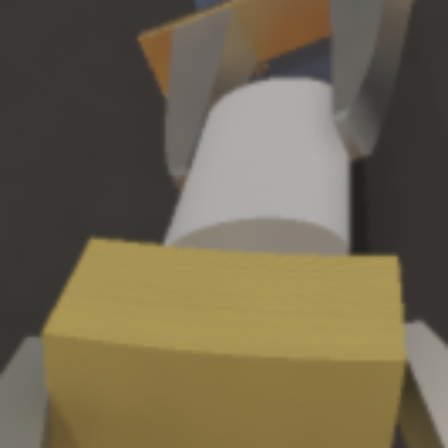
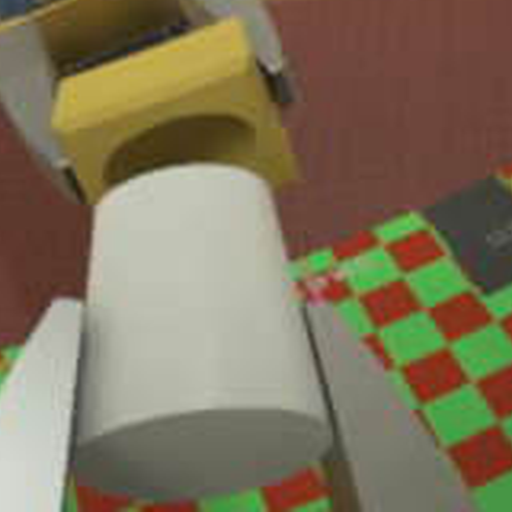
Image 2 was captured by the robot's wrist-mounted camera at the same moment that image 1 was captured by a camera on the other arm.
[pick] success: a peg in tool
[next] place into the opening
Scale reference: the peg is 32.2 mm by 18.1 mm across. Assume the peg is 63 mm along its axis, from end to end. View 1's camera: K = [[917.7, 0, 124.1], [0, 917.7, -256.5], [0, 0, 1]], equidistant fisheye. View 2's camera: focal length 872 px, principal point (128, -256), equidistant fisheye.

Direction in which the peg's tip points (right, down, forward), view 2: [0.02, -0.02, 1.00]
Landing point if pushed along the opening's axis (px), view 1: (238, 331)
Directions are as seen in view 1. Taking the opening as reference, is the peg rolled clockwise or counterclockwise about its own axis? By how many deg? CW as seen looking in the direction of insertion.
11.8° clockwise
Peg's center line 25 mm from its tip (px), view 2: (188, 287)
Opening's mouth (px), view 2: (179, 159)
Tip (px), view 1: (251, 263)
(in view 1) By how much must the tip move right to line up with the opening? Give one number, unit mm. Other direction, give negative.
0
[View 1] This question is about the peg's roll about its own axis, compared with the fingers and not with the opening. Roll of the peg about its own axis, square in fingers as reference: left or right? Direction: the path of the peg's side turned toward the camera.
Right
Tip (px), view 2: (182, 207)
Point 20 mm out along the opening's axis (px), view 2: (183, 209)
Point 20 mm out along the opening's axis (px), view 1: (251, 261)
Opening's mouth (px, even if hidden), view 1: (237, 330)
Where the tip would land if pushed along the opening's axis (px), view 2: (179, 159)
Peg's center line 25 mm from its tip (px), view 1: (264, 194)
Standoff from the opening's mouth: 19 mm
